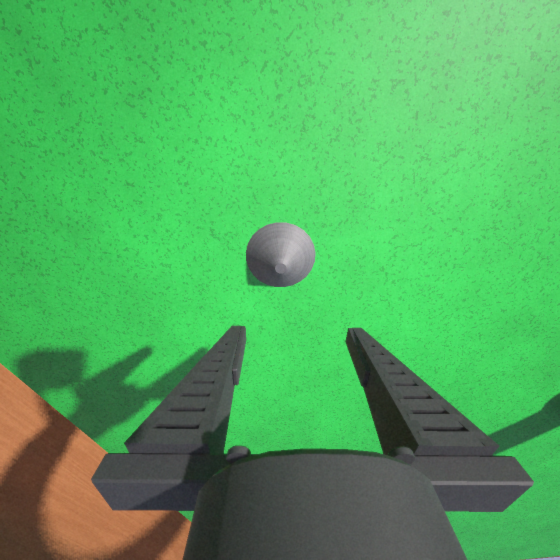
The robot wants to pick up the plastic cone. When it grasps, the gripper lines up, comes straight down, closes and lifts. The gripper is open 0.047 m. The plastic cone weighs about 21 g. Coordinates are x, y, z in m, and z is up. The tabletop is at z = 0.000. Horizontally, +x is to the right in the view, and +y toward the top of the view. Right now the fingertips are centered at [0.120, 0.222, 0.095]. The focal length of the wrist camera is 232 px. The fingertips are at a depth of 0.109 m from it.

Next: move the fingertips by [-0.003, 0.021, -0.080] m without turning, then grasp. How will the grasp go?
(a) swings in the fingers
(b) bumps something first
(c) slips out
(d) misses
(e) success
d

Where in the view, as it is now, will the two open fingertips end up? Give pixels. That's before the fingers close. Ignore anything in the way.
[254, 237] and [318, 238]
